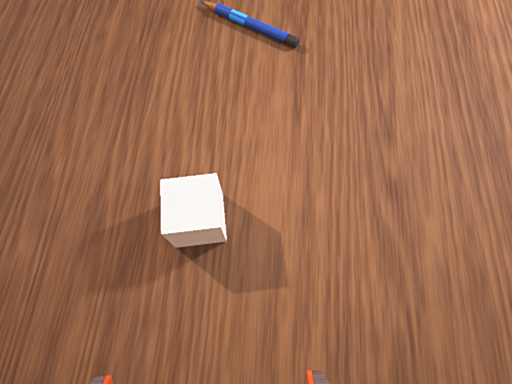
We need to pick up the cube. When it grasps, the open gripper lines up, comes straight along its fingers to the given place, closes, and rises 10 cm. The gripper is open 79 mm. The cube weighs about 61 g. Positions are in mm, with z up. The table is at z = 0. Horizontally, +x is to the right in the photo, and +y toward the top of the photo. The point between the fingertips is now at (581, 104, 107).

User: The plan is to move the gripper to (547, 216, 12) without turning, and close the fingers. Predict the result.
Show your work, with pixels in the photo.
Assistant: Open fingertips: (142, 203) and (241, 200)
Their height above the table: 12 mm
Way in: clear.
The fingers overlap it by 40 mm from their tips.
Width at the pads: 41 mm
Once gripped, the pads press on it head-on.
Weight: about 61 g
Center of mass: (195, 212)
The pads can hold that.
Answer: It's held firmly, and lifts cleanly.

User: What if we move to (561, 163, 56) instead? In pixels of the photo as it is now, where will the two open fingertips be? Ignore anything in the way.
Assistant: (130, 260) and (259, 257)

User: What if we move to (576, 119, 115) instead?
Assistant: (98, 340) and (293, 335)
